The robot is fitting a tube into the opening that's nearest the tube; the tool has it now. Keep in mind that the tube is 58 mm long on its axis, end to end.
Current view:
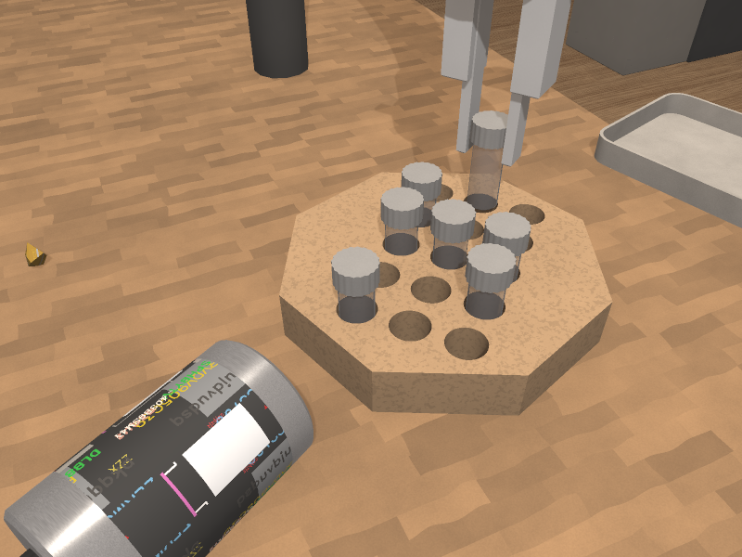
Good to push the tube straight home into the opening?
Yes. It's lined up and straight, so guide it straight in.
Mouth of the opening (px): (480, 203)
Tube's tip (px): (481, 202)
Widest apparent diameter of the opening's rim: 35 px
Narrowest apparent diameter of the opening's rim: 19 px
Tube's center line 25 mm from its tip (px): (486, 168)
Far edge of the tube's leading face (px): (482, 195)
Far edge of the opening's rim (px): (481, 193)
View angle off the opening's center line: 56°
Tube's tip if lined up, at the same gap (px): (480, 202)
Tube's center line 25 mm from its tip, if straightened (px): (486, 168)
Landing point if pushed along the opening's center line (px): (481, 202)
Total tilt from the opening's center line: 0°
